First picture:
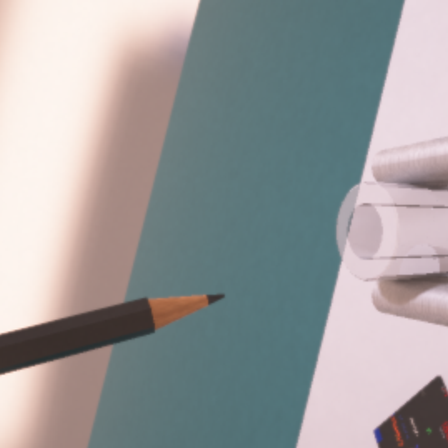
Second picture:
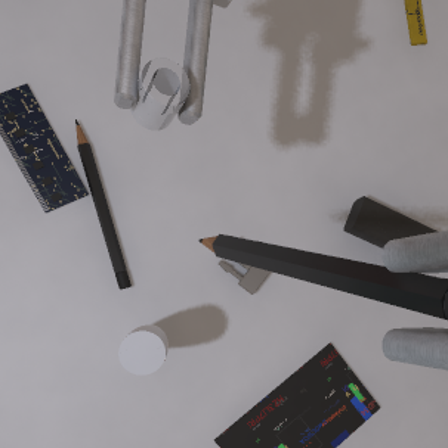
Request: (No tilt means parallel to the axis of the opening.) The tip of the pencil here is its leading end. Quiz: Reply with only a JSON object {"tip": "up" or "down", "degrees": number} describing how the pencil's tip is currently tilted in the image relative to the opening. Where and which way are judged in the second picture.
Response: {"tip": "up", "degrees": 11}
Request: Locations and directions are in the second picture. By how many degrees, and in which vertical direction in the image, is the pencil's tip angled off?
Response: 11° up
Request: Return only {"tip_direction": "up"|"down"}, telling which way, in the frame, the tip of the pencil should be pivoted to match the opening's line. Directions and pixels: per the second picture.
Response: {"tip_direction": "down"}
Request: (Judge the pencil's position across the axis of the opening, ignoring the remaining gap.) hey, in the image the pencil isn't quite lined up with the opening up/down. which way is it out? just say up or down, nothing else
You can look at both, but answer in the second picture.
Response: down
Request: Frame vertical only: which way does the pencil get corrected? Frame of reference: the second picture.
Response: Toward the top
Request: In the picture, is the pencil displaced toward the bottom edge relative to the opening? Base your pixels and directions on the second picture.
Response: Yes
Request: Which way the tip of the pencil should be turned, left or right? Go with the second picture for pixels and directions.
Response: It should be turned to the right.
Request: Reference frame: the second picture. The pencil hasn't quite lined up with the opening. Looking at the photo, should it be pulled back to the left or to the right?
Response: It should be pulled back to the left.
